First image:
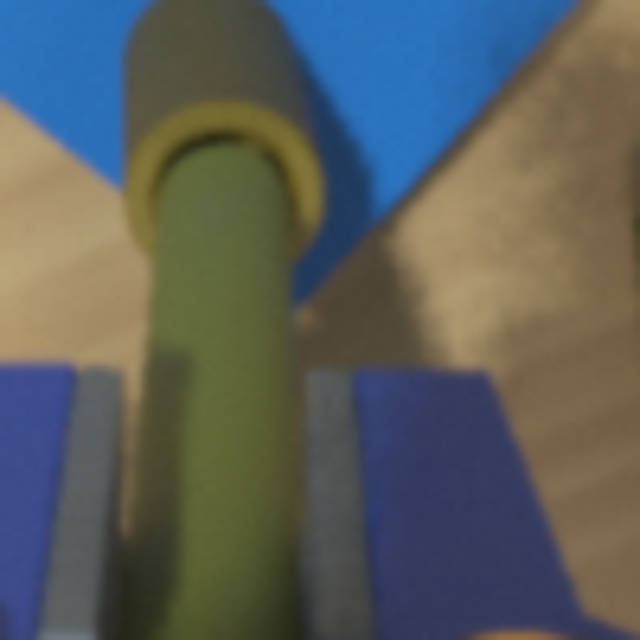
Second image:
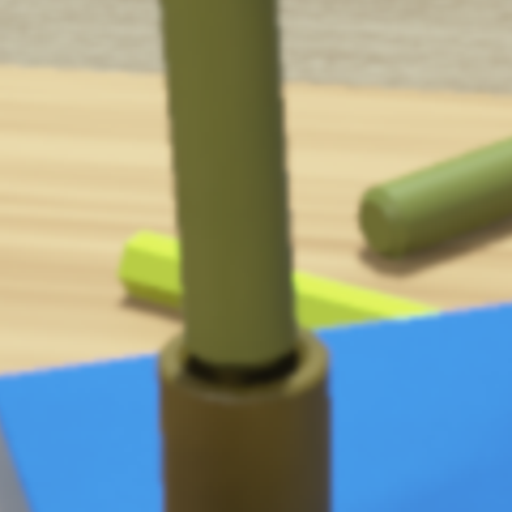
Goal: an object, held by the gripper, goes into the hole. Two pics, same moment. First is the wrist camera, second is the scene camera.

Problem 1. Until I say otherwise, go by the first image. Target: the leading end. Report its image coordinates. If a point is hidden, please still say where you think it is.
(223, 201)
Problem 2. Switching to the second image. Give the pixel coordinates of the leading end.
(242, 351)
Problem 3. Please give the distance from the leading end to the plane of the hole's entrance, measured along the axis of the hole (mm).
0 mm
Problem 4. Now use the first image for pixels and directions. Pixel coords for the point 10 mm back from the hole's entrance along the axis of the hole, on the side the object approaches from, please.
(230, 252)
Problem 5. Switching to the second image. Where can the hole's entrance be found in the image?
(243, 354)
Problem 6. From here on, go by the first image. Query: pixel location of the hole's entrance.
(224, 199)
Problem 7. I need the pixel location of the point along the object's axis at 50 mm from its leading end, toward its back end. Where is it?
(213, 530)
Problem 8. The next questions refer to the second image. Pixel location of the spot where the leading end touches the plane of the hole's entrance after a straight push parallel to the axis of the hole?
(242, 354)
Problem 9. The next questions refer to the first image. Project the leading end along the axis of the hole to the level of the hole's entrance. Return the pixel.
(223, 200)
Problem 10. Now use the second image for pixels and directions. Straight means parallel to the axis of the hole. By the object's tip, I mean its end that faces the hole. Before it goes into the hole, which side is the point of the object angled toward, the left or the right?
It's angled toward the right.
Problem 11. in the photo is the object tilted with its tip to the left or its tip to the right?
right
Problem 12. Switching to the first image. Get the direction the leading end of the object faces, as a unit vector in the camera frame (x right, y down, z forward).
[-0.02, -0.27, 0.96]
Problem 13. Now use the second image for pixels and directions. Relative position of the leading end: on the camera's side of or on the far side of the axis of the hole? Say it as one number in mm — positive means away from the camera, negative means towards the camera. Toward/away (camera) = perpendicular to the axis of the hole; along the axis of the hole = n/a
0
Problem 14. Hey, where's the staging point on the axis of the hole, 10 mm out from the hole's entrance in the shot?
(240, 240)
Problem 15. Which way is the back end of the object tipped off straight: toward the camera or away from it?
The back end is tipped away from the camera.
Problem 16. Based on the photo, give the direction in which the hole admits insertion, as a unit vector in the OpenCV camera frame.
[0.03, 0.89, 0.46]
